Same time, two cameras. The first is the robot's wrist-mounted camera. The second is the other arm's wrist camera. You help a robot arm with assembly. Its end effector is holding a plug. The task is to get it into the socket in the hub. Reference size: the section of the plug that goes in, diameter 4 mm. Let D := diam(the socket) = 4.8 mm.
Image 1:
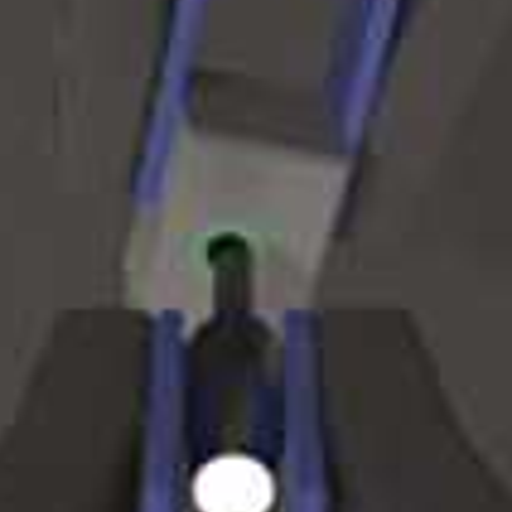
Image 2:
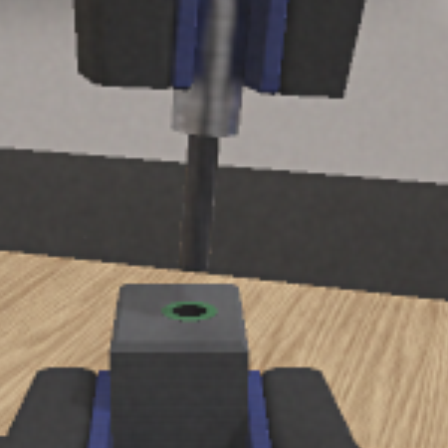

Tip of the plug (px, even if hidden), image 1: (233, 263)
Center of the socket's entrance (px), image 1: (227, 253)
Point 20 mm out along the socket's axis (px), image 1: (246, 344)
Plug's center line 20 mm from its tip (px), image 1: (233, 364)
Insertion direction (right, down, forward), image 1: [-0.07, -0.40, 0.91]
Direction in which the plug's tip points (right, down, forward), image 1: [0.01, -0.43, 0.90]
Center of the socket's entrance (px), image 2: (189, 311)
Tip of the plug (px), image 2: (193, 269)
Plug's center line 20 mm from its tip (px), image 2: (206, 114)
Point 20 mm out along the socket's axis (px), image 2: (190, 164)
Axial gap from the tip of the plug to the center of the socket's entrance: 6.5 mm
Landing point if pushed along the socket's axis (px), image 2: (192, 315)
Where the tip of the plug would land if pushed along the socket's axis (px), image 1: (228, 236)
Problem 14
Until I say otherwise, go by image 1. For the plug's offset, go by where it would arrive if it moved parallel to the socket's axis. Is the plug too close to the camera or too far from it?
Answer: Too close
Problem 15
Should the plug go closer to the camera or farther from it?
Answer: Farther
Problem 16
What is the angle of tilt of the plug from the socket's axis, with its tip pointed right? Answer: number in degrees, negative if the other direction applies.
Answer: 5
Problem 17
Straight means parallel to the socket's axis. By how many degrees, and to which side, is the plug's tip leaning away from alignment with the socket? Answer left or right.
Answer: 5 degrees, right
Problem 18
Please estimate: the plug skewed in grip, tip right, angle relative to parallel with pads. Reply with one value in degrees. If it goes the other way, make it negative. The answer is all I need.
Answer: 0
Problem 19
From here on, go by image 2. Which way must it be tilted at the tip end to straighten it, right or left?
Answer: right
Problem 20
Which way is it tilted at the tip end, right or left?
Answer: left
